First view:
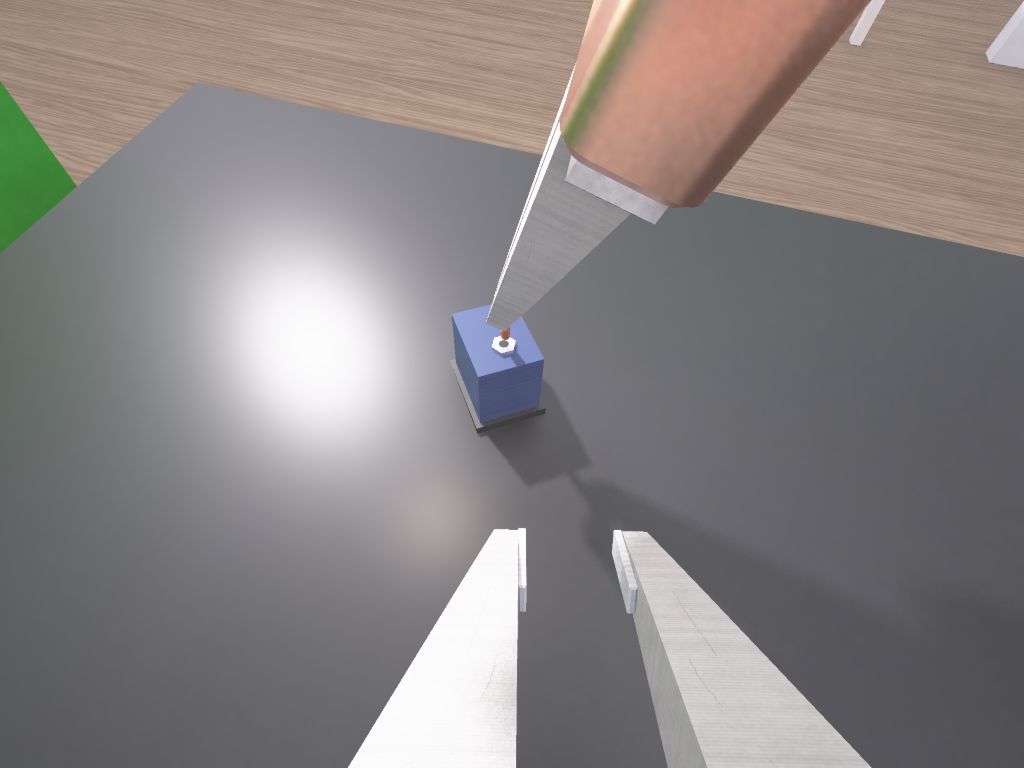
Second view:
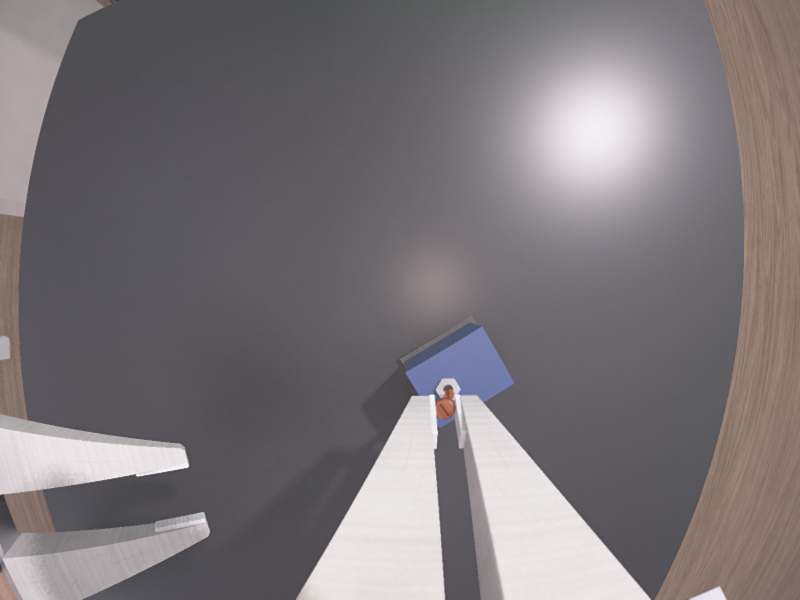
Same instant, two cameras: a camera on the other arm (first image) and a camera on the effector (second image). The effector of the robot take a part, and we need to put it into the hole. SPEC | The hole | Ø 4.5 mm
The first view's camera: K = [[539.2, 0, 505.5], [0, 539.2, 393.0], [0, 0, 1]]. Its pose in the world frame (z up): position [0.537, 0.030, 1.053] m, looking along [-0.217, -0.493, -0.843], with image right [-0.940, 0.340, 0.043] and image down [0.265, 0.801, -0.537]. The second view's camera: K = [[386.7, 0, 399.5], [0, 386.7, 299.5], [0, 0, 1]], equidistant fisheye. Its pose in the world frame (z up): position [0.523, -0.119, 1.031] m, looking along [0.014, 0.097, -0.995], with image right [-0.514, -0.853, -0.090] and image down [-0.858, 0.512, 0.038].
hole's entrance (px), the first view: [503, 343]
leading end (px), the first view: [505, 336]
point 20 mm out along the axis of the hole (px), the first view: [504, 310]
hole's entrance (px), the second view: [448, 389]
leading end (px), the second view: [449, 393]
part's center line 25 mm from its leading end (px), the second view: [444, 409]
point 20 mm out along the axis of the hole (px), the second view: [453, 401]
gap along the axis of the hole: 4.6 mm
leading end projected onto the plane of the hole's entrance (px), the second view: [448, 390]
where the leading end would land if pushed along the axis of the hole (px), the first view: [505, 343]

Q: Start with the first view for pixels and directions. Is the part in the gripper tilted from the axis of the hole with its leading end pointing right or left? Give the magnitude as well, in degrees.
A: Can't tell exactly from this view: somewhere between 11° left and 20° right. A closer look or another angle would help.

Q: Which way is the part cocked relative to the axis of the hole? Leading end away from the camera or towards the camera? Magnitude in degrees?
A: Can't tell exactly from this view: somewhere between 11° towards and 20° away. A closer look or another angle would help.

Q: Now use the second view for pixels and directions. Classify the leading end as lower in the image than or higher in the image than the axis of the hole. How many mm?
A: lower, 0.6 mm
